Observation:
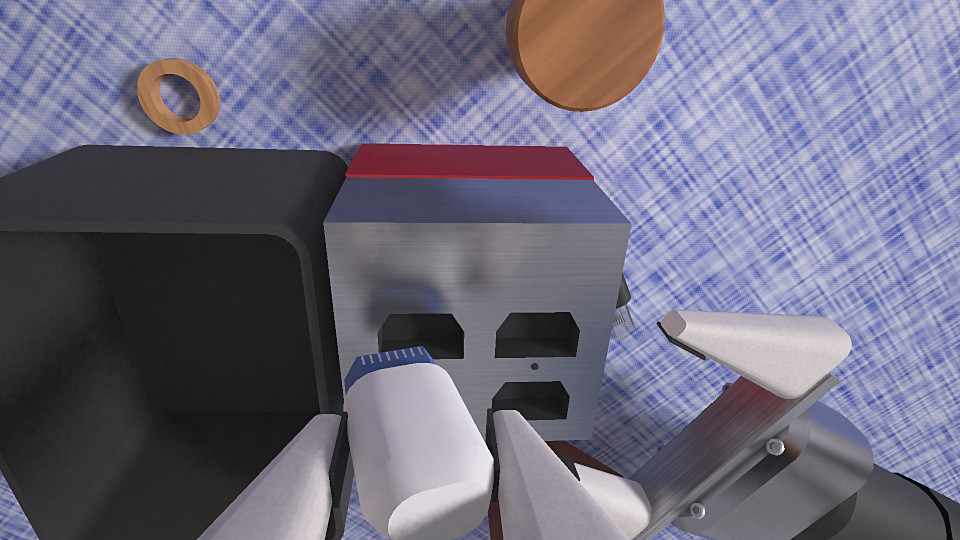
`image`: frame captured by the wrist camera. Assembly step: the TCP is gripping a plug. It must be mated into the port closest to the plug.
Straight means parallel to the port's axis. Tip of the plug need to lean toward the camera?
Yes
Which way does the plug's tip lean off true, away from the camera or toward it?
Away
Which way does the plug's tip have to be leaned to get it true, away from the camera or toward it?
Toward
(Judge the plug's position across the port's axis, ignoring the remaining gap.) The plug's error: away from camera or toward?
Away from the camera.
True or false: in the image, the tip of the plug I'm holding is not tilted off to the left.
False
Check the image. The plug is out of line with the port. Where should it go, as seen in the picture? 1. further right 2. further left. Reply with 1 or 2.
1
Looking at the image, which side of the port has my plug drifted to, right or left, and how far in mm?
Left, 6.2 mm
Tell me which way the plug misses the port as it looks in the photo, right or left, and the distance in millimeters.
Left, 6.2 millimeters
